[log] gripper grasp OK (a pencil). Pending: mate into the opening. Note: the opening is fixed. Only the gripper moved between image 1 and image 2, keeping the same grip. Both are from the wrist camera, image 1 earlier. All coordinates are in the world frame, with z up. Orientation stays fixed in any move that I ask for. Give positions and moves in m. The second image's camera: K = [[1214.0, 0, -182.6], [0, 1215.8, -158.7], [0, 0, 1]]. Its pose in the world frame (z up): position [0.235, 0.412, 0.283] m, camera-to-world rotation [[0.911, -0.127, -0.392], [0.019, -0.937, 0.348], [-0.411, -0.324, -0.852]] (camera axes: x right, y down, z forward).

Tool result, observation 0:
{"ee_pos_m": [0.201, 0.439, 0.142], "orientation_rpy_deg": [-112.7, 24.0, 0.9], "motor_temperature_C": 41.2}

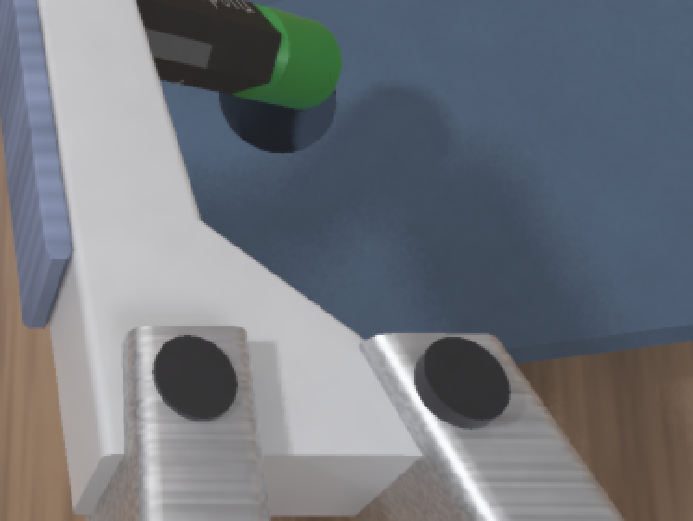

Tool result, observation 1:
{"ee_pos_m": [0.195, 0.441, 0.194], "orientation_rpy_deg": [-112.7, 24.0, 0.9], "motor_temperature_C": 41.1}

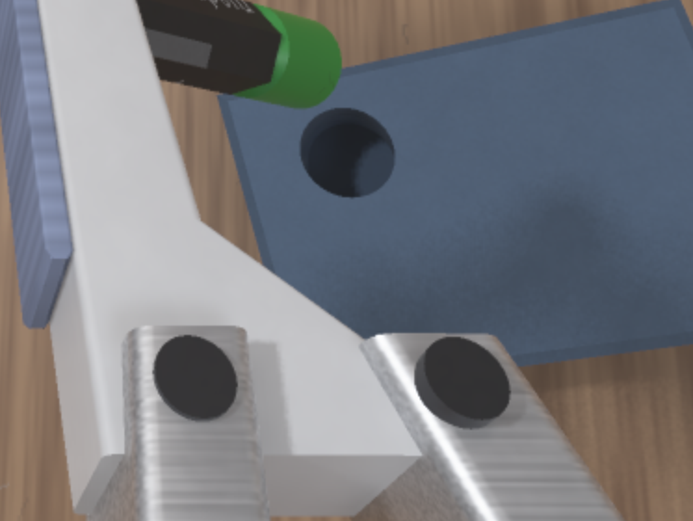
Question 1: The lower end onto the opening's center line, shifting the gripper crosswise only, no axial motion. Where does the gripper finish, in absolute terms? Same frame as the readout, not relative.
[0.196, 0.439, 0.194]
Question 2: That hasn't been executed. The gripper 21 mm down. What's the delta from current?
[0.000, 0.000, -0.021]
